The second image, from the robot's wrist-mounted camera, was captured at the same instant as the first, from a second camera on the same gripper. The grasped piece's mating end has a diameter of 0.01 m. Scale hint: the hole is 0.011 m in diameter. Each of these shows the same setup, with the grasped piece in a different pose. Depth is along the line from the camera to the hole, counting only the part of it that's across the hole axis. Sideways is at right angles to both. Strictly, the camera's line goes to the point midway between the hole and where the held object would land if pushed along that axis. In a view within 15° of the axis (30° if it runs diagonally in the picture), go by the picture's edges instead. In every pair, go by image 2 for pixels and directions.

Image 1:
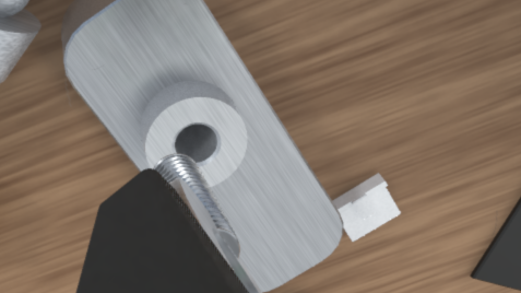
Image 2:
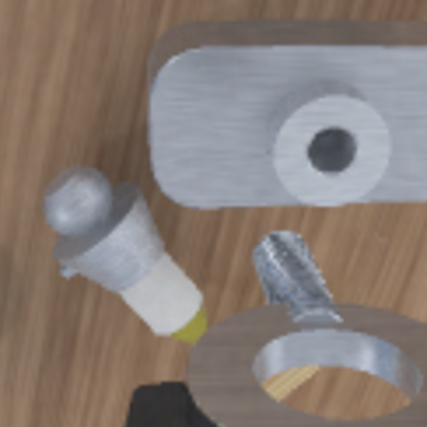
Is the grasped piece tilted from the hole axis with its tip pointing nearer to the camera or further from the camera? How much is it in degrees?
further, 4°
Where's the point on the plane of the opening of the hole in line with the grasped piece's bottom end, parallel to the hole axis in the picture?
(249, 164)
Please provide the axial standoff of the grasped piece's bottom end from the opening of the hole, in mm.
40.5 mm

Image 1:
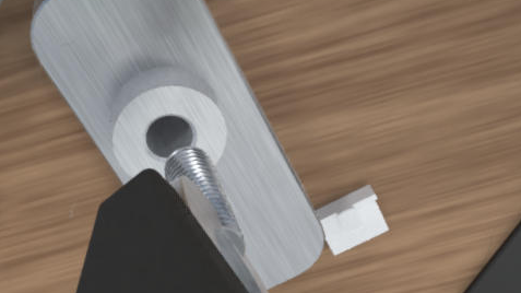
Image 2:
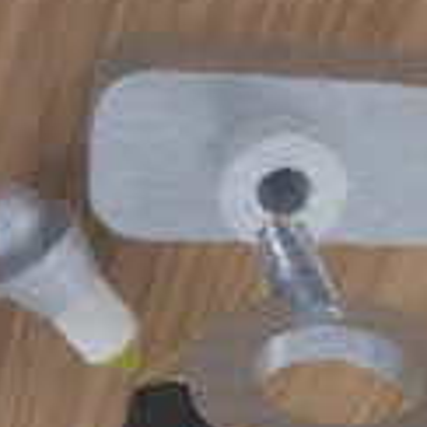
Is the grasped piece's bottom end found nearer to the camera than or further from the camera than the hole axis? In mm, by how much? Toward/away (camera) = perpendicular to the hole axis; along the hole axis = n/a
nearer, 5.6 mm
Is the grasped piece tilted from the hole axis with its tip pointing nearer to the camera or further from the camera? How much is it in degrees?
further, 3°
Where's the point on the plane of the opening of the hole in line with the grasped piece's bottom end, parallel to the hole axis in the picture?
(261, 176)
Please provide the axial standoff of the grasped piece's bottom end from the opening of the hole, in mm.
24.3 mm

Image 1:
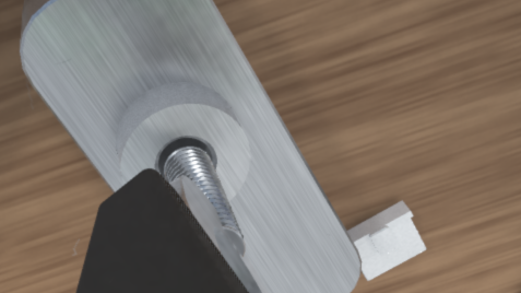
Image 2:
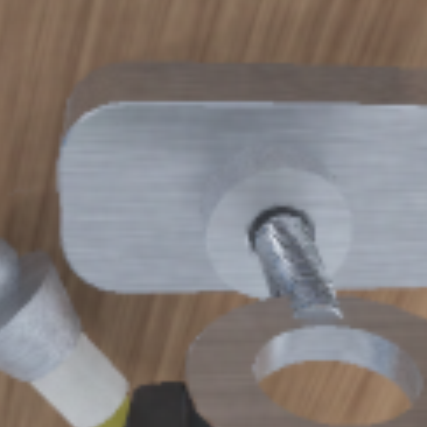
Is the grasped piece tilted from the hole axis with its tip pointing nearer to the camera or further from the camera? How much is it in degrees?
0°
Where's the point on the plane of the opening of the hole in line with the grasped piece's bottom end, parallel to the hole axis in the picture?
(281, 236)
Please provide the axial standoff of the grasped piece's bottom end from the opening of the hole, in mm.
1.1 mm

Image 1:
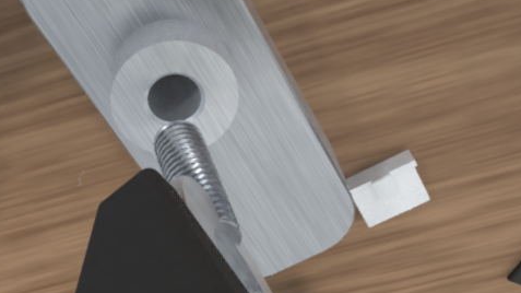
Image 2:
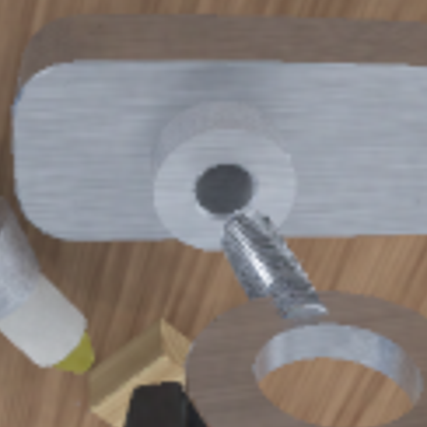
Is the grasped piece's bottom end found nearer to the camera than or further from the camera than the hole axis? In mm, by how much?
further, 2.0 mm
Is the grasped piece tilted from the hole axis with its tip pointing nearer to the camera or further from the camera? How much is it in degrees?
further, 3°
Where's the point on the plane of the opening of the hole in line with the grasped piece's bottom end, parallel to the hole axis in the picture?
(237, 198)
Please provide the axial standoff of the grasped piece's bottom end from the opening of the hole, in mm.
11.4 mm
